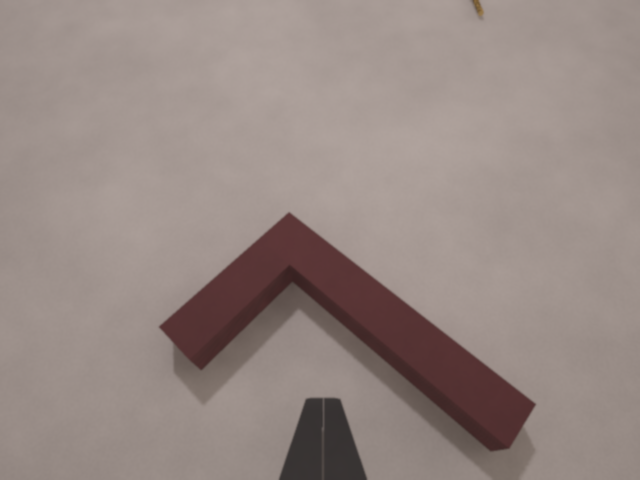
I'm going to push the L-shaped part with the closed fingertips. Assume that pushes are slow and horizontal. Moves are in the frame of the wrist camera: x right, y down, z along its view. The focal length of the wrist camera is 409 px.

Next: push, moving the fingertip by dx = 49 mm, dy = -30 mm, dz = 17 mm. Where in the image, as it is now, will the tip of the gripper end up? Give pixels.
[472, 291]

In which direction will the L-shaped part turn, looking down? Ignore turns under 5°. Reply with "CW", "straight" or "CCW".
CCW
